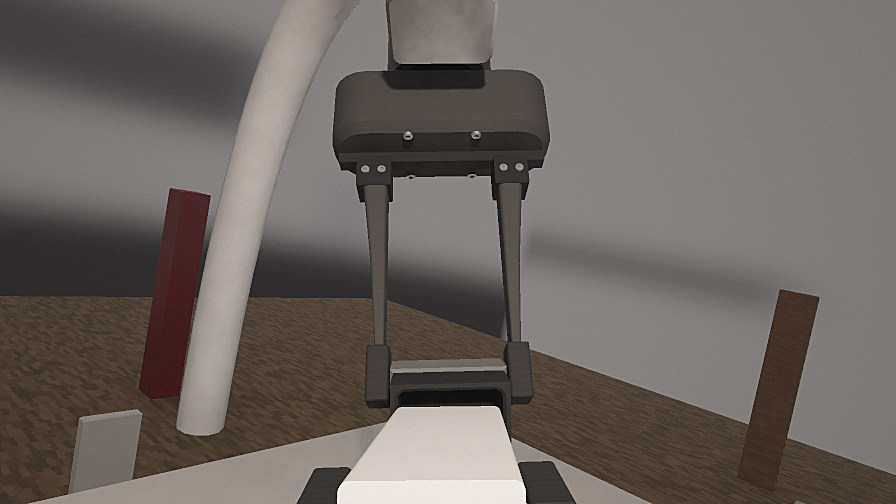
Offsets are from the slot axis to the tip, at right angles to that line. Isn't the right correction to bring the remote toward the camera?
Yes
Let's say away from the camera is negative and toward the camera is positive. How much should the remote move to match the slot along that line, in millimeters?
+2.6 mm
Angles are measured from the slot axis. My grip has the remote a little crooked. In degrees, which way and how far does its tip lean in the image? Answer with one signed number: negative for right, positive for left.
-3°
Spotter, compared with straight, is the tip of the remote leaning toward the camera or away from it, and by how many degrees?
Away from the camera, 7°
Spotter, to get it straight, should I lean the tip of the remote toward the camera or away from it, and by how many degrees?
Toward the camera, 7°
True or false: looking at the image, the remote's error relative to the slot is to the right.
False
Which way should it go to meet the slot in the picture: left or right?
Right
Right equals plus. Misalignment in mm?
-1.8 mm
